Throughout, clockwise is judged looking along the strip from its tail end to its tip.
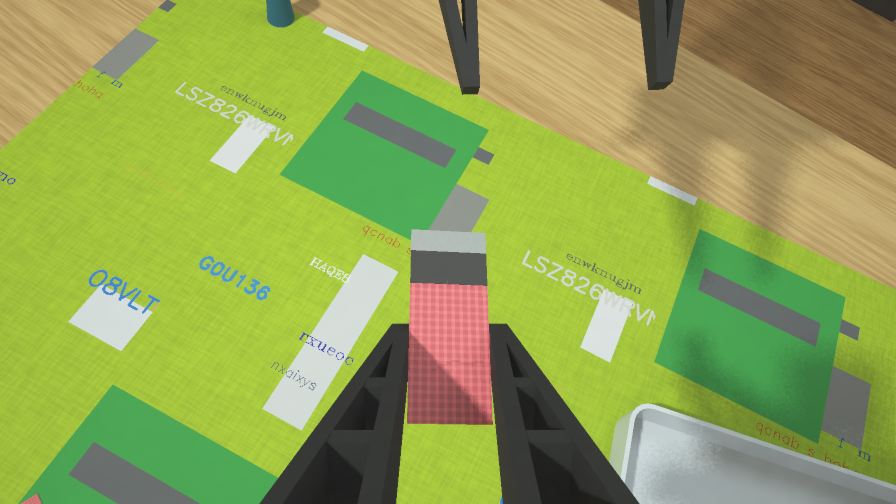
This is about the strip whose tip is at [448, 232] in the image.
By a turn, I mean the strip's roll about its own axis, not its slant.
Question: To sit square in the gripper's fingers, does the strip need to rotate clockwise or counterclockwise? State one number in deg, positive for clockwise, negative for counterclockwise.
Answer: -6.6

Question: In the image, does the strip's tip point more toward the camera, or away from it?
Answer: away
